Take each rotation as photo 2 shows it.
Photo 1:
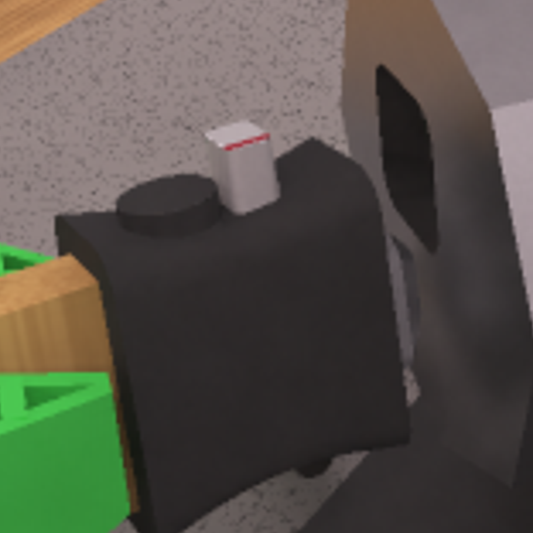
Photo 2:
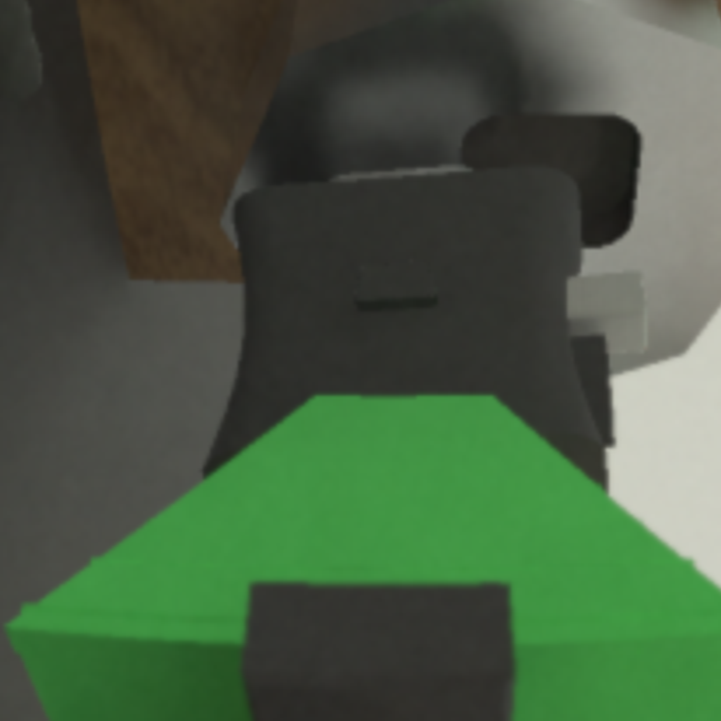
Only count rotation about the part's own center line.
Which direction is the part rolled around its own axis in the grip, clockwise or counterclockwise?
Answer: Counterclockwise
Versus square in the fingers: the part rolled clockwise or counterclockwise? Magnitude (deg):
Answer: 6 degrees counterclockwise
